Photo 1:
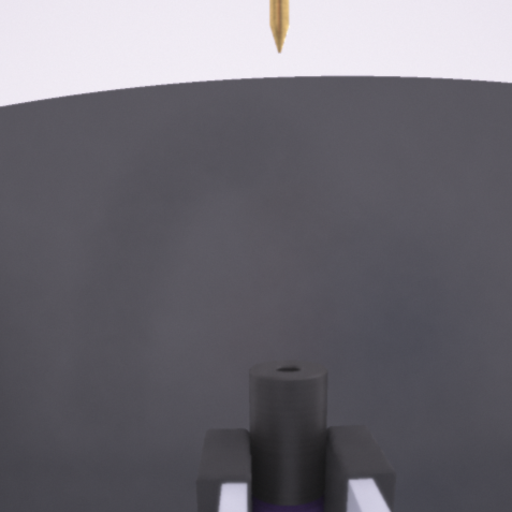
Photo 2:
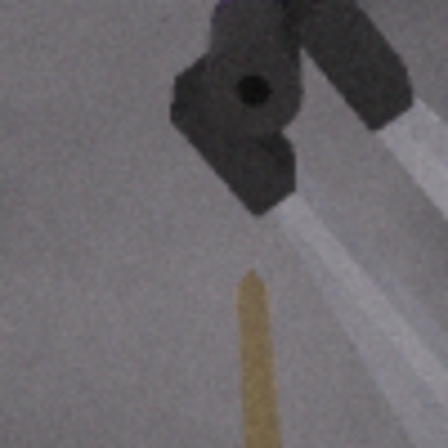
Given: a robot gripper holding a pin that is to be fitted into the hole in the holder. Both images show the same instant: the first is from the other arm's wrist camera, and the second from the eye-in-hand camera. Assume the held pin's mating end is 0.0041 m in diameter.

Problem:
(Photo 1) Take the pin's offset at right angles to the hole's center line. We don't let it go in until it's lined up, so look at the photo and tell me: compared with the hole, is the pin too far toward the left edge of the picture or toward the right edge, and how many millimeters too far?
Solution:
Toward the left edge, 1 mm
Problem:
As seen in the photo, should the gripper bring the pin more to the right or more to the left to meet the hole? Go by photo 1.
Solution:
It should bring it more to the right.
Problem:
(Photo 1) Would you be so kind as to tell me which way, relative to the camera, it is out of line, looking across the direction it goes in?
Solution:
Toward the camera
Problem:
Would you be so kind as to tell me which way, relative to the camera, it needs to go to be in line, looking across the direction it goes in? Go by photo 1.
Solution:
Away from the camera
